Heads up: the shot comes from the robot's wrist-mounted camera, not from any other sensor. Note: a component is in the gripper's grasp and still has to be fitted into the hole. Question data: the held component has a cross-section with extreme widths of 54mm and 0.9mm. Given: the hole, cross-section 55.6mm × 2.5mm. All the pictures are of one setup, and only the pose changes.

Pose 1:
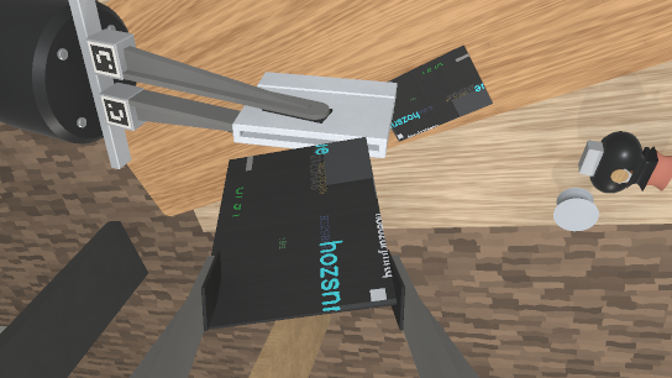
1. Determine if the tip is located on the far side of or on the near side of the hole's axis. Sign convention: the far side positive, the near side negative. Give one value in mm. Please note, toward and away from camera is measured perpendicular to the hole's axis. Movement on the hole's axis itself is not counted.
1
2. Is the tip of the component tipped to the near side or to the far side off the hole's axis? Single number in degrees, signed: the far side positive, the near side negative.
4
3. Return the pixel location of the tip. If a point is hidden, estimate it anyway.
(296, 149)
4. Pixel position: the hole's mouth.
(307, 141)
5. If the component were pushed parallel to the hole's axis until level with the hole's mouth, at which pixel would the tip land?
(300, 141)

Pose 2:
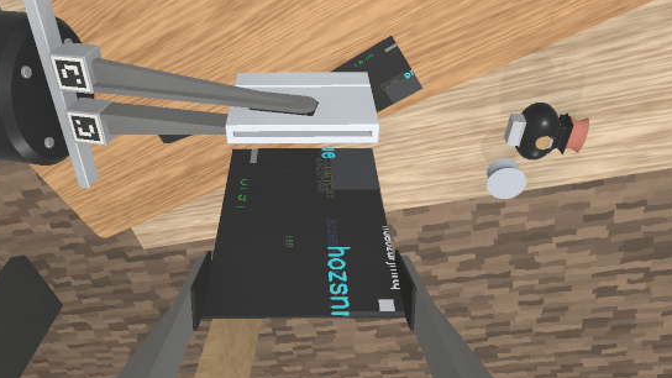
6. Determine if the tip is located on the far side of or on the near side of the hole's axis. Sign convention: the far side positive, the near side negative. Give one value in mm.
0
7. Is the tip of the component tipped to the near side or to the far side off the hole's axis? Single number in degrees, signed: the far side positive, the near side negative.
0
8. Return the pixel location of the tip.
(302, 149)
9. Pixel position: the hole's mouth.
(302, 134)
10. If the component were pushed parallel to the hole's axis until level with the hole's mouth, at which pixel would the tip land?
(302, 134)

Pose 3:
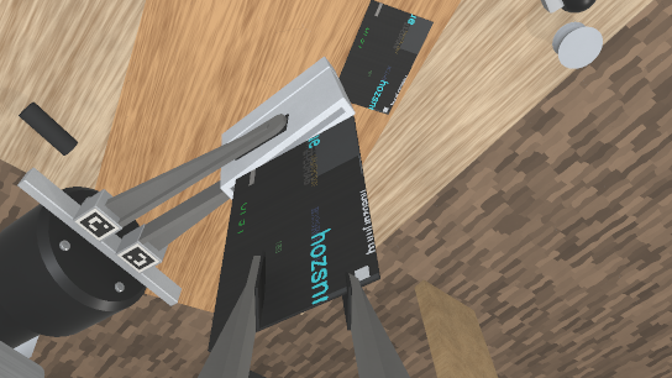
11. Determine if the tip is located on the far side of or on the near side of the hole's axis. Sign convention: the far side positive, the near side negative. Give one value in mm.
-3
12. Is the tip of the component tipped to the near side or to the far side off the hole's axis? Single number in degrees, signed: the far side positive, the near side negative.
-4
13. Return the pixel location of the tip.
(292, 149)
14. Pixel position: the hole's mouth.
(286, 152)
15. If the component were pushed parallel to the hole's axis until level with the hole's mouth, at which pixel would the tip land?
(291, 144)

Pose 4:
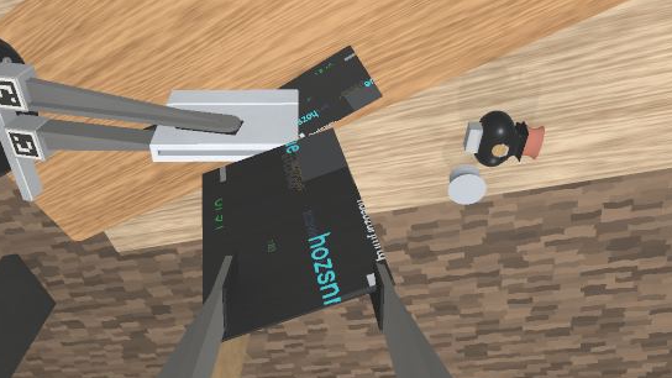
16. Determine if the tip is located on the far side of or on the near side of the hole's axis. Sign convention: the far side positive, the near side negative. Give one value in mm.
-13
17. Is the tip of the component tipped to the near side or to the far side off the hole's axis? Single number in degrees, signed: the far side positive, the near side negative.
2
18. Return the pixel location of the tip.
(267, 151)
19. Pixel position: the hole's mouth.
(224, 153)
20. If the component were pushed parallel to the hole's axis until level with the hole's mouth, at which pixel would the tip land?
(268, 132)

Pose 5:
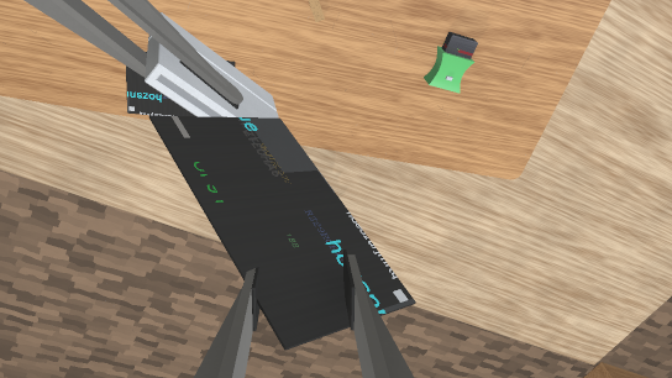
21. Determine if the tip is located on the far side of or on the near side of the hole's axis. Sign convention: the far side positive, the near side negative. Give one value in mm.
-8
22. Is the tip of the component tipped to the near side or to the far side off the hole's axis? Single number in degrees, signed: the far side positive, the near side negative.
-19
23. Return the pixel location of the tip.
(220, 117)
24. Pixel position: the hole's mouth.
(222, 121)
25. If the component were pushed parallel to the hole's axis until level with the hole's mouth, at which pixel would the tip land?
(218, 100)

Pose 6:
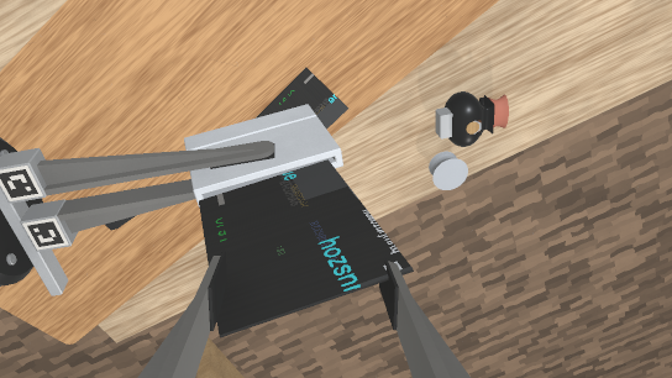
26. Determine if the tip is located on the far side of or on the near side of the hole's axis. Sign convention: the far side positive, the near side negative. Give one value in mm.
-2
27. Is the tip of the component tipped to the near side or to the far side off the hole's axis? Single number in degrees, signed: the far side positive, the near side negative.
6
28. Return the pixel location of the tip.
(264, 180)
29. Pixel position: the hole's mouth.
(270, 178)
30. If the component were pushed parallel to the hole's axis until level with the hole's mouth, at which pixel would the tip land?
(262, 177)

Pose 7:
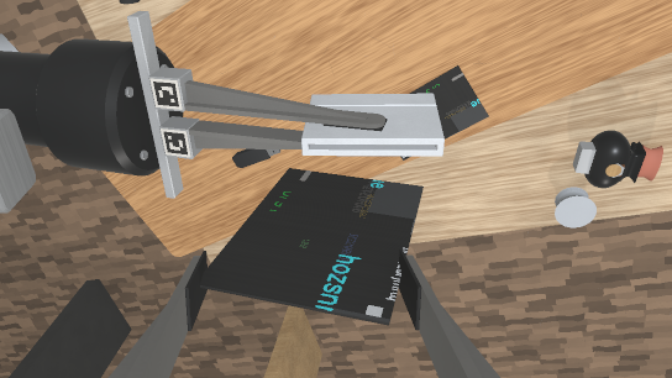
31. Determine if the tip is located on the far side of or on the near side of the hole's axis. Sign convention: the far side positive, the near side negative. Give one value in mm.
-1
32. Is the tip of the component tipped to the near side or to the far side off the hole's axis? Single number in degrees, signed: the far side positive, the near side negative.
7
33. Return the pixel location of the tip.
(354, 177)
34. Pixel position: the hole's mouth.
(371, 147)
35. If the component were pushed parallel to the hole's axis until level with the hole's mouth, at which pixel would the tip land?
(356, 144)

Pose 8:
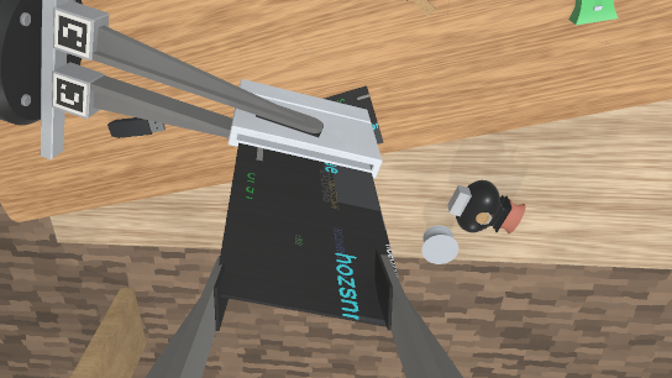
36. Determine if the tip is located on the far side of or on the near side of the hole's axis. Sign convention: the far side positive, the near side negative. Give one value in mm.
1
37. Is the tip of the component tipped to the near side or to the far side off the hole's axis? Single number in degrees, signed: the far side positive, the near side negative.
0
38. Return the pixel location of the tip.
(306, 158)
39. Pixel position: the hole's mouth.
(306, 153)
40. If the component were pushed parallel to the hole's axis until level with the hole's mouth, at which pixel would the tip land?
(305, 154)
